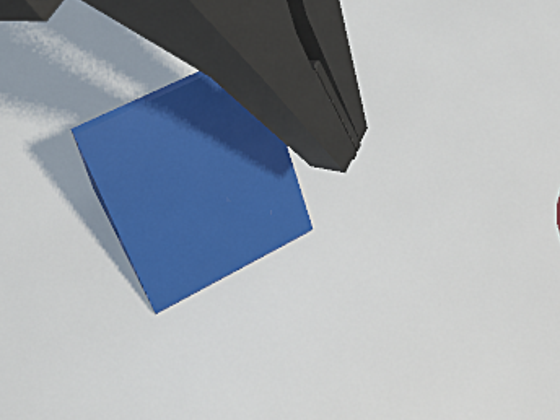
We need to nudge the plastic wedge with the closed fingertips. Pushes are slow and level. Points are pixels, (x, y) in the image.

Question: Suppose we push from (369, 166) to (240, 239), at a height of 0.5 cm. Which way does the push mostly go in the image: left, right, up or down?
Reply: left

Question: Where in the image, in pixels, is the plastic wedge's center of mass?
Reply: (191, 175)

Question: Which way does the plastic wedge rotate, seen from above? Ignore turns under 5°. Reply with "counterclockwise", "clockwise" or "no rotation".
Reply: clockwise
